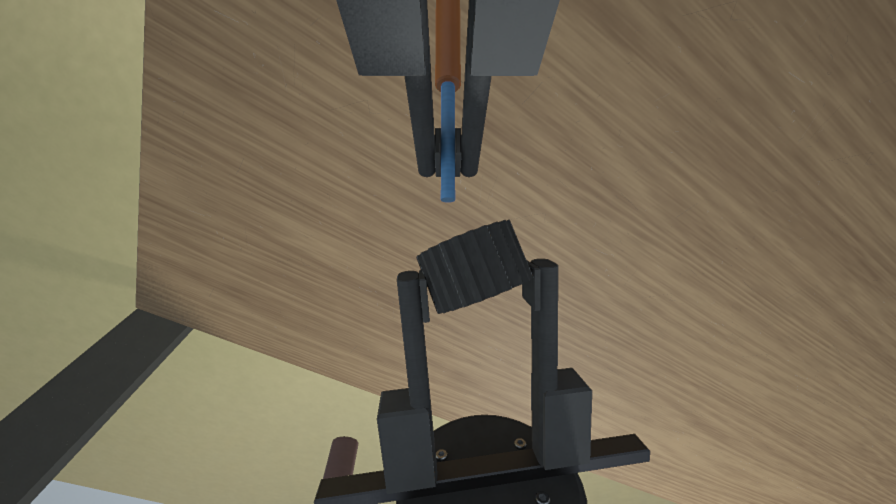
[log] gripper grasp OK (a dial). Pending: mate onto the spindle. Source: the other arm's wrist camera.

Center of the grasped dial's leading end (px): (463, 239)
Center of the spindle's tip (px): (448, 200)
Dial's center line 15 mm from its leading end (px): (479, 281)
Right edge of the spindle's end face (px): (455, 199)
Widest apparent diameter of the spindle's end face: 14 px
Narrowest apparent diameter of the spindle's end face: 5 px
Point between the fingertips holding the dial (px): (477, 268)
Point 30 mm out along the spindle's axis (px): (448, 282)
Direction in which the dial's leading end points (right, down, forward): [-0.36, -0.93, 0.09]
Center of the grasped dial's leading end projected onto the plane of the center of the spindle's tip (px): (462, 195)
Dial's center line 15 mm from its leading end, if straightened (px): (463, 284)
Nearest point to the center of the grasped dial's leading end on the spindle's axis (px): (448, 242)
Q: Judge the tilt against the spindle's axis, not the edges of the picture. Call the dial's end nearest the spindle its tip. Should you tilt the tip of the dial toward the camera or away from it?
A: away
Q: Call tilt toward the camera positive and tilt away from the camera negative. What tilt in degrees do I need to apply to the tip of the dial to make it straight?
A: -6°
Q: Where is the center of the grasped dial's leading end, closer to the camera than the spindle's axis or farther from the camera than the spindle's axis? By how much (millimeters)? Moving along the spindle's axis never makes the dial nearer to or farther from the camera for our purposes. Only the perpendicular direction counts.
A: Closer, 5 mm
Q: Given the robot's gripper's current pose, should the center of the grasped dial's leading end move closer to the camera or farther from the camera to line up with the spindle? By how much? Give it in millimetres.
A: Farther, 5 mm
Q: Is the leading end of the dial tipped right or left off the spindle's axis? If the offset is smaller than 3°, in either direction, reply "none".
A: Left
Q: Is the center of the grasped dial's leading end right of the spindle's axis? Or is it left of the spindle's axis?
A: Right
